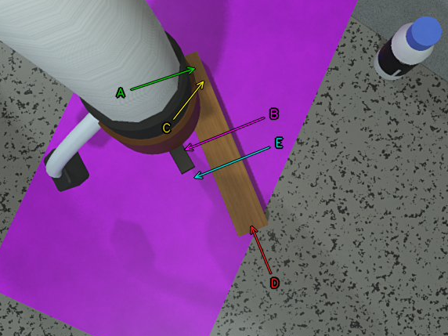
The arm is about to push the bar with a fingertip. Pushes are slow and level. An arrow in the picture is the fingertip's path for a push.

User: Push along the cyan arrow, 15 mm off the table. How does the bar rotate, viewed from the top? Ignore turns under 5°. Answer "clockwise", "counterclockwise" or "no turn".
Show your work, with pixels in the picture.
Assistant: The push goes from (269, 147) to (195, 177).
In the picture, it goes mostly left.
The center of mass is at (217, 144).
The push's line passes below the center of mass.
Pushing left, below the center of mass, turns it clockwise.
Answer: clockwise
